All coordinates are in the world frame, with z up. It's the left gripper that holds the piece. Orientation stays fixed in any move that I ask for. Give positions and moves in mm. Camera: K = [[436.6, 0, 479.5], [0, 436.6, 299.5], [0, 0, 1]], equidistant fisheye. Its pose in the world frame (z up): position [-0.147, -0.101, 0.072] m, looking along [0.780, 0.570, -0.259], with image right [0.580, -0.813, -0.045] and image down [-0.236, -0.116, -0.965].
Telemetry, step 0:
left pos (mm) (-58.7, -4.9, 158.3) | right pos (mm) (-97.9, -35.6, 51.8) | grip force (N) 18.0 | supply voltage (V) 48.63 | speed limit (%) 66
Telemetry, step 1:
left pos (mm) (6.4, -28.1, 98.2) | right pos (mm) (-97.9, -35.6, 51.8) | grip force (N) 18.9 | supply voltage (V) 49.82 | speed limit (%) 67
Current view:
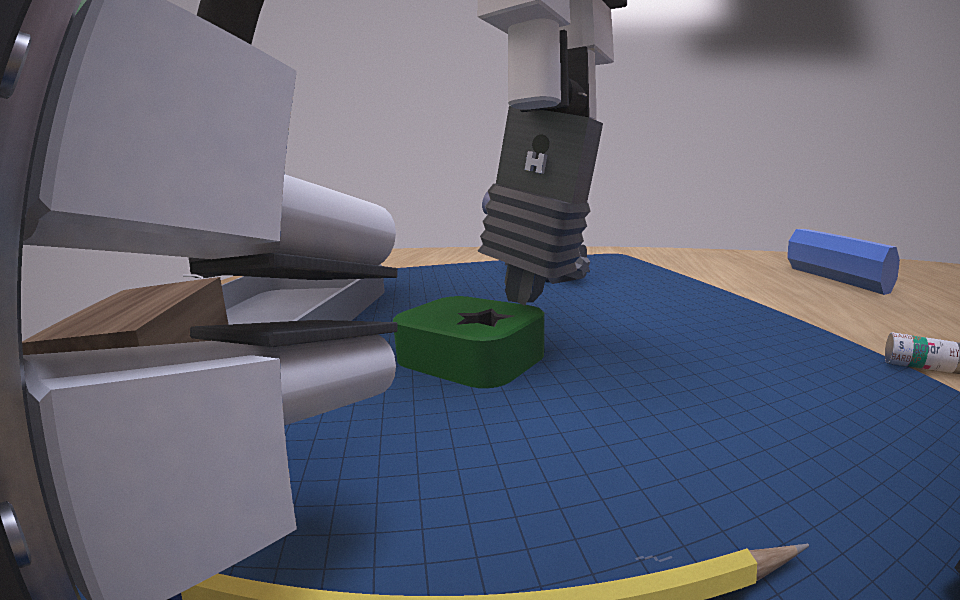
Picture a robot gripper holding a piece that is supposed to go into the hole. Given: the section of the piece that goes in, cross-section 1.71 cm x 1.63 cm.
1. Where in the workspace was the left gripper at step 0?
(-58.7, -4.9, 158.3)

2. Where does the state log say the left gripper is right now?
(6.4, -28.1, 98.2)
